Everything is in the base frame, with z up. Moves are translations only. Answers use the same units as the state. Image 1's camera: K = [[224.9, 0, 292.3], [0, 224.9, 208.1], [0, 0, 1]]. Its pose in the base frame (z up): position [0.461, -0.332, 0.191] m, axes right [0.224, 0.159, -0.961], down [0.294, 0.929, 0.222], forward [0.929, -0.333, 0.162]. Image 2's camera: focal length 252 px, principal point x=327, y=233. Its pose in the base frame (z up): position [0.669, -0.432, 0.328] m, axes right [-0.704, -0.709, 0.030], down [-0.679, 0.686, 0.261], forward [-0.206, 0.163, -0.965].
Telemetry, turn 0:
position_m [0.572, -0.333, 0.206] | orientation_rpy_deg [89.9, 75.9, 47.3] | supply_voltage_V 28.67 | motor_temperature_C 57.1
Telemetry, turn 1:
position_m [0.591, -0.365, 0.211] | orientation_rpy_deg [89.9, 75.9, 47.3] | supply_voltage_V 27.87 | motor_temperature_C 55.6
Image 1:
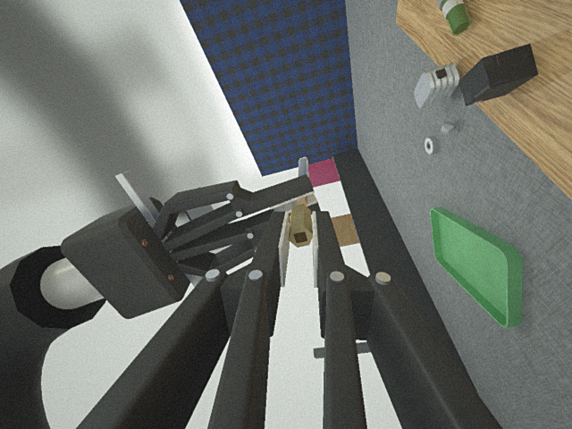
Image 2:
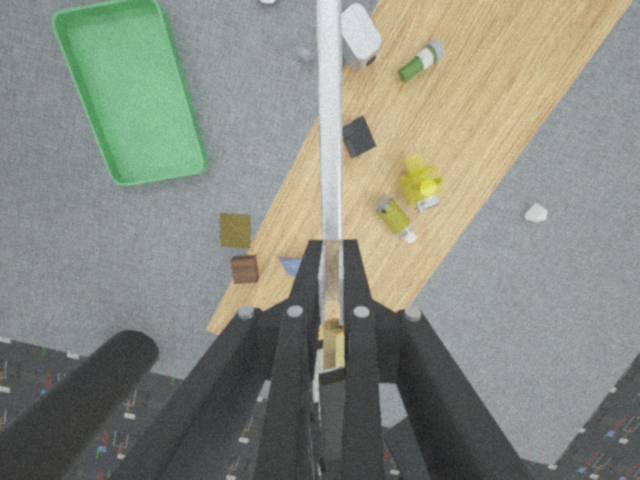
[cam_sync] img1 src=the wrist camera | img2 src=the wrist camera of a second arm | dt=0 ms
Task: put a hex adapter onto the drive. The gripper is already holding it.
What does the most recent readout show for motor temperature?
55.6 C

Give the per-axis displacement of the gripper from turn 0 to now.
[0.019, -0.032, 0.005]

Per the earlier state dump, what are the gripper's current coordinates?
[0.591, -0.365, 0.211]
